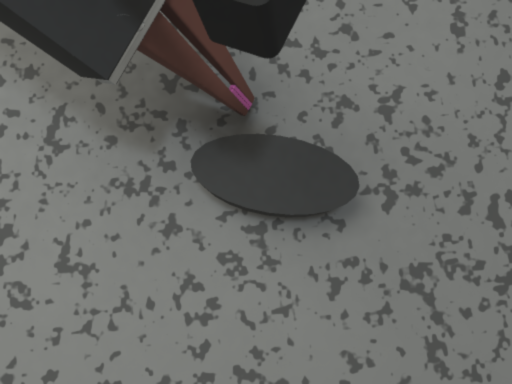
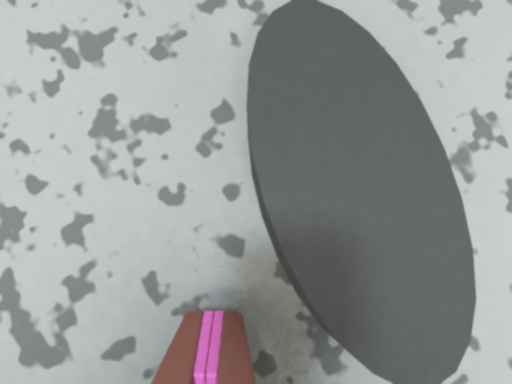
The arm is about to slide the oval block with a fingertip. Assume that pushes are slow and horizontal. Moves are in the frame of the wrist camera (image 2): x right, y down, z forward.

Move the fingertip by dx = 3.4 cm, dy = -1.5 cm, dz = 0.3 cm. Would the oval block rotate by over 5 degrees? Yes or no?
Yes

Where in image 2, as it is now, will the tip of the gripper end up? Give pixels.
(341, 255)

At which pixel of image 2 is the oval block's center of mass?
(343, 185)
